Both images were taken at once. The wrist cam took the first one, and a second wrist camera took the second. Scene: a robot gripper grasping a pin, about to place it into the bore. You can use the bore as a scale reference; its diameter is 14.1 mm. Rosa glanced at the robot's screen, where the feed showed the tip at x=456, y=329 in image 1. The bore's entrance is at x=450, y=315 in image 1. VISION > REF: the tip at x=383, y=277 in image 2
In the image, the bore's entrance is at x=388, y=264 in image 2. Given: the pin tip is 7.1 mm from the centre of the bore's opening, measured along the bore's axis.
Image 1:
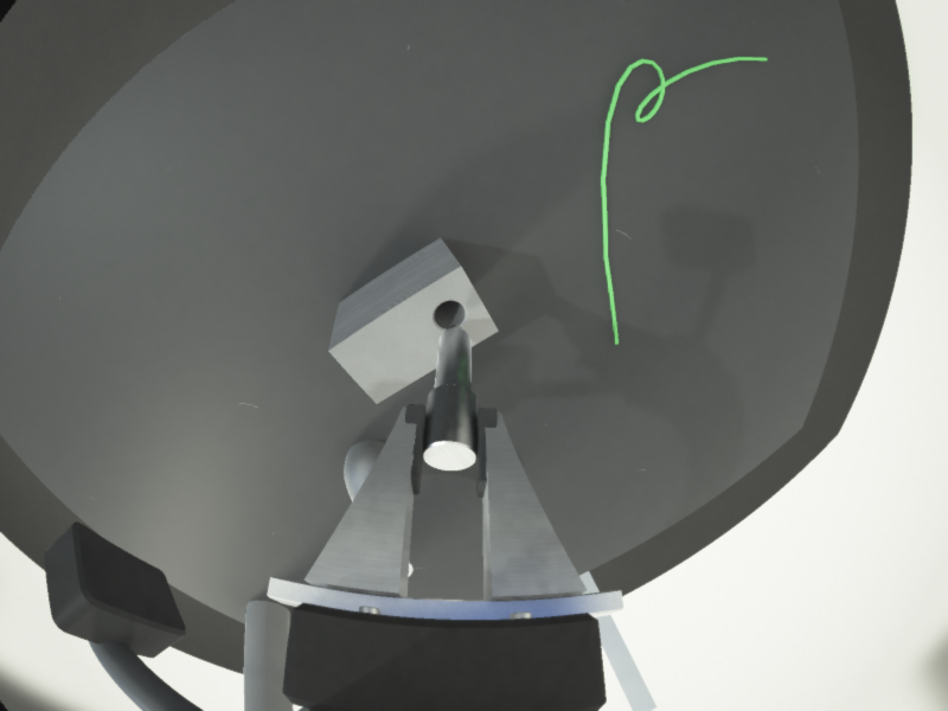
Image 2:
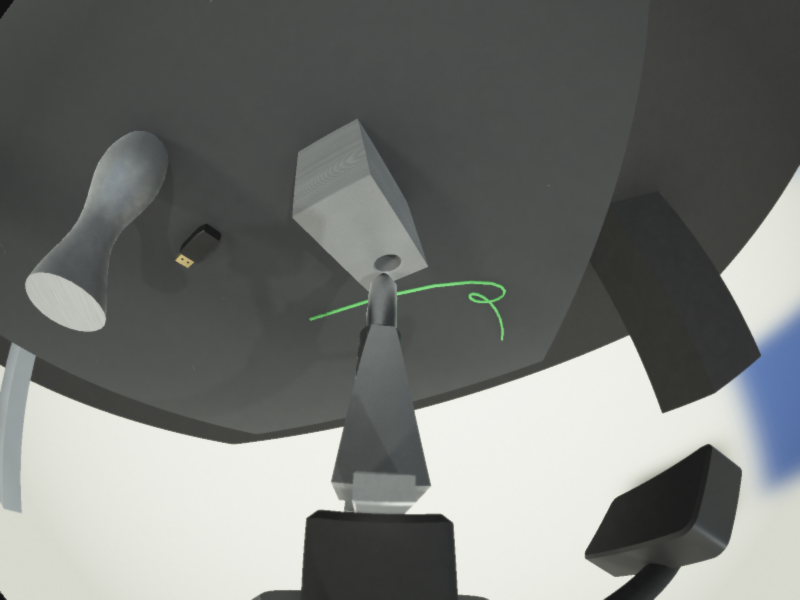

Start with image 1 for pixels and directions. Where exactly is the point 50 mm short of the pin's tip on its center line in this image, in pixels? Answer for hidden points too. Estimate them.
x=451, y=424
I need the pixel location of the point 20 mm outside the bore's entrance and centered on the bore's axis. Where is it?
x=459, y=336
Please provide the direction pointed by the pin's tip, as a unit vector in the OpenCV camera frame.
[-0.02, -0.70, 0.72]
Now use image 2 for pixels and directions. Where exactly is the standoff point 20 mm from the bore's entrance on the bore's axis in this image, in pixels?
x=395, y=296
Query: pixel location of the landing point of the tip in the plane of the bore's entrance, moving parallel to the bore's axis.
x=381, y=266
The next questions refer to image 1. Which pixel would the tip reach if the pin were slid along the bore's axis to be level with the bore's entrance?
x=452, y=322
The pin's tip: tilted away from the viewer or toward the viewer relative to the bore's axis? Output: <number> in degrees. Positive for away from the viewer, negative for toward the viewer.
-7
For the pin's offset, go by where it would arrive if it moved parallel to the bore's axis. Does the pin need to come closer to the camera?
Yes.
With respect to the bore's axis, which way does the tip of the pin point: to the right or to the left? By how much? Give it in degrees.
Right, 17°
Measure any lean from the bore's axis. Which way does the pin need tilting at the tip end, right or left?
Left
